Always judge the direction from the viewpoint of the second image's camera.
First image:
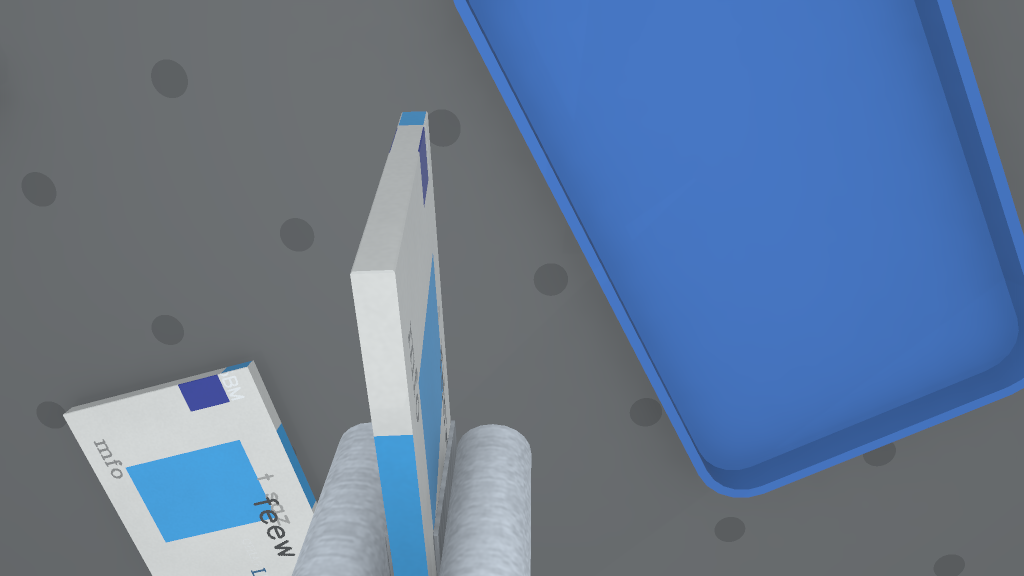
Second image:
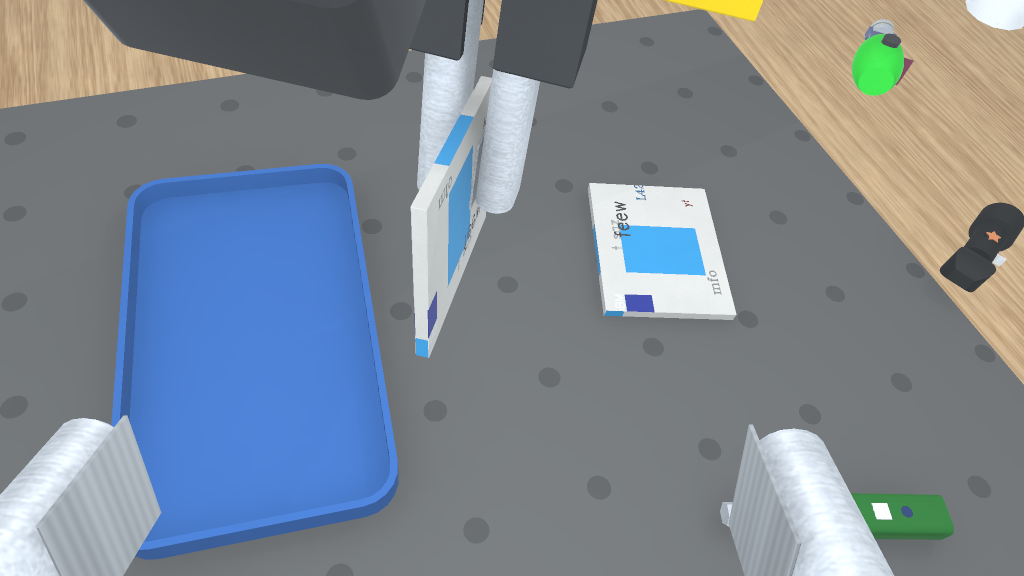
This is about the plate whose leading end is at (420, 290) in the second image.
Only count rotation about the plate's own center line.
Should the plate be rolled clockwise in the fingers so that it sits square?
yes
